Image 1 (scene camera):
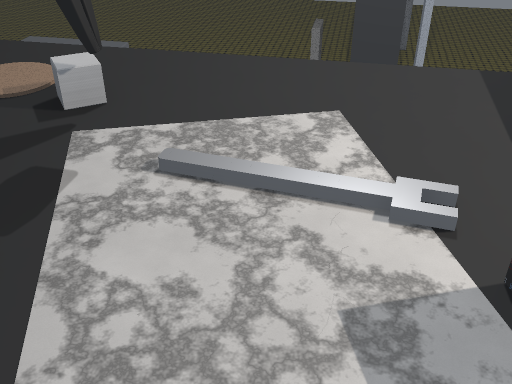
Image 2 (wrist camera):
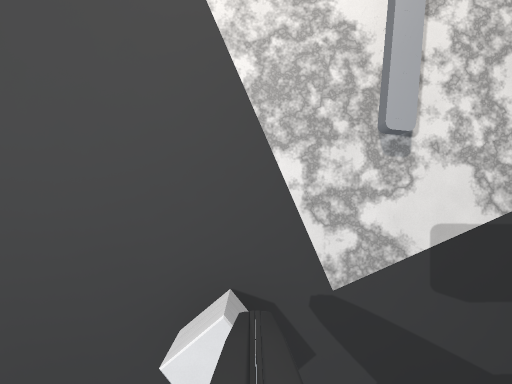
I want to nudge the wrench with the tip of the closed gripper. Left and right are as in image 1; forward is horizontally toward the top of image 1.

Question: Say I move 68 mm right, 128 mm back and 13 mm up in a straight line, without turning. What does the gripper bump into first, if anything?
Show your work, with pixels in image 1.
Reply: Path of the gripper's tip: [96, 51] to [143, 90]
Height above the table: 59 mm to 72 mm
Nothing is in the way.
Answer: Nothing
